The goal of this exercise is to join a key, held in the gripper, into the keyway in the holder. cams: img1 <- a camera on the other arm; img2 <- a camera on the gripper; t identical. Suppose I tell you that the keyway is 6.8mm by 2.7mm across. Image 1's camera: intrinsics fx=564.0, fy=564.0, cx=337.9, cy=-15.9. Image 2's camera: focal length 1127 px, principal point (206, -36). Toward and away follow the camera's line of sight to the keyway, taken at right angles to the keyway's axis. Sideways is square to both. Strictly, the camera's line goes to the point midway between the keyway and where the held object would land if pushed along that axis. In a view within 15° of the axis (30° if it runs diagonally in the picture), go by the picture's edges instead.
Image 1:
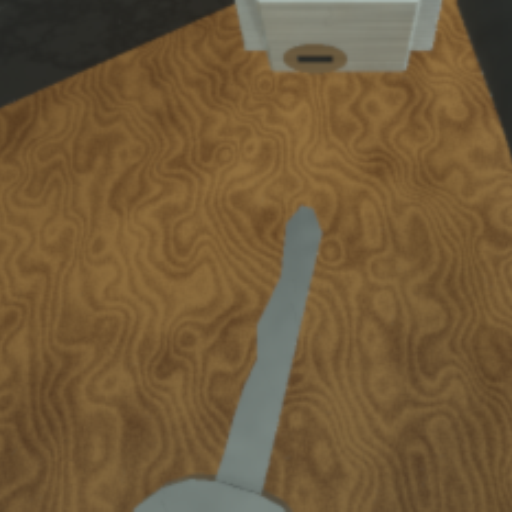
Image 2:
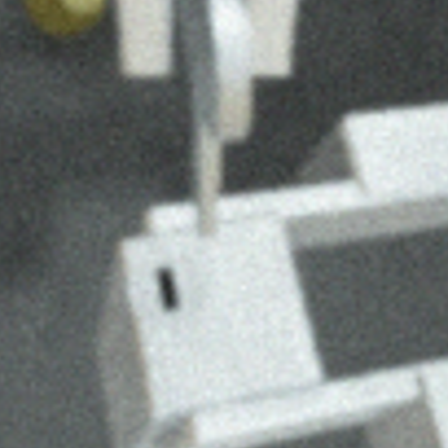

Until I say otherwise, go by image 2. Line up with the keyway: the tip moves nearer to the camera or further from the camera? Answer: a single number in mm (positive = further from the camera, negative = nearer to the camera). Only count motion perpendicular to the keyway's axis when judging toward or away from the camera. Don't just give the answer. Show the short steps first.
Image 2: tip at (204, 229), keyway at (167, 288)
Image 1: tip at (307, 208), keyway at (315, 59)
Let g be the gap along the axis, d the offset away from image 2's camera, and s the offset to the right in image 2
s ≈ 1.9 mm
In image 2 it looks 8.8 mm out along the axis: 0.26 g + 0.97 d - 0.02 s = 8.8
In image 1 it looks 23.1 mm out along the axis: 0.89 g - 0.23 d - 0.39 s = 23.1
Solving: g = 27.3 mm, d = 1.8 mm
=> -1.8
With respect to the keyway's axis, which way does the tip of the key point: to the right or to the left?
right
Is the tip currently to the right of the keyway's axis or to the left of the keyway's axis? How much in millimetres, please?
right, 1.9 mm
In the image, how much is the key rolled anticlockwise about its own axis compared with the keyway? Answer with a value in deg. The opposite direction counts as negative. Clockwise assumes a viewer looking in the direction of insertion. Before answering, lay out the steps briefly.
Across its tip, its midline runs from (197, 230) to (212, 228)
Matched to the keyway, that would run from (197, 231) to (212, 227)
So it's rolled about 2° clockwise
=> -2
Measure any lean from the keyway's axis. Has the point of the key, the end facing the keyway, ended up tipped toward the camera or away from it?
Toward the camera
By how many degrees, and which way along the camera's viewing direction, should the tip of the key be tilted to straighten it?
9° away from the camera
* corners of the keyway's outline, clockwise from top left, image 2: (154, 268), (171, 265), (180, 309), (163, 312)
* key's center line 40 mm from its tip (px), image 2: (206, 43)
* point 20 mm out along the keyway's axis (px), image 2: (180, 252)
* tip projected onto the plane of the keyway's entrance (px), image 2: (183, 282)
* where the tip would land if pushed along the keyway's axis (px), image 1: (312, 52)
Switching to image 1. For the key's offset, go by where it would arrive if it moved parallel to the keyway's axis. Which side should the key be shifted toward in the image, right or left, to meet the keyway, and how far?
Right, 0.6 mm
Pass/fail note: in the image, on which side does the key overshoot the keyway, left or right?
Left
